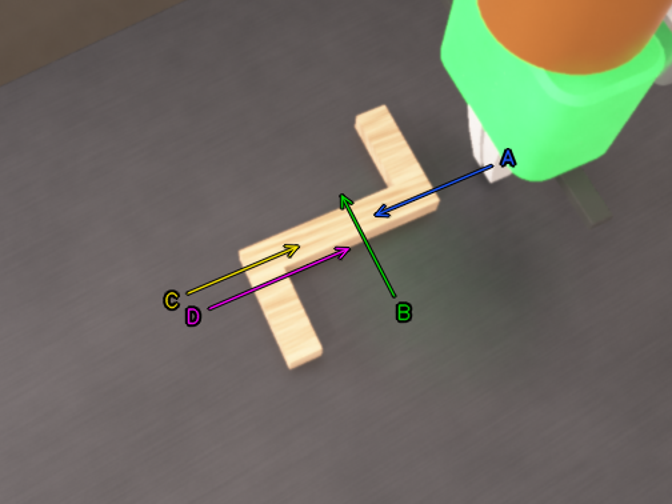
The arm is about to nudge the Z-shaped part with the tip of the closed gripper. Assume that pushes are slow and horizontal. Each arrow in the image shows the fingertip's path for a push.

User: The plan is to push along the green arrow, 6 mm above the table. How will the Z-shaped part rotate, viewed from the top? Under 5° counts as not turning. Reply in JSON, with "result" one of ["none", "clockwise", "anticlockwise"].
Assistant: {"result": "anticlockwise"}
